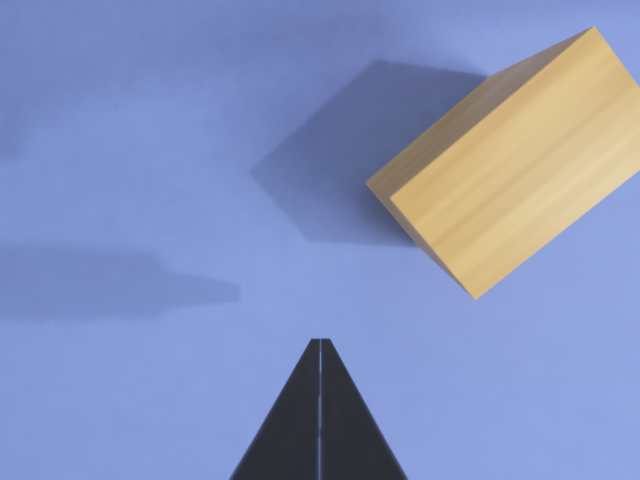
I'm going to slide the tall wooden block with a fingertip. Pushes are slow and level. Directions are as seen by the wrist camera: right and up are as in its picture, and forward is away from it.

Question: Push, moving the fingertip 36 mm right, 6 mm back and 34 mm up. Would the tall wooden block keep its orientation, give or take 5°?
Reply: Yes.

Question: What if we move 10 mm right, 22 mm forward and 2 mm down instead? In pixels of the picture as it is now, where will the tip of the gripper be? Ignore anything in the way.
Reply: (350, 338)

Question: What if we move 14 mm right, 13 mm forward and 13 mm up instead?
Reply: (365, 297)

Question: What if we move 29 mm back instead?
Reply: (320, 375)
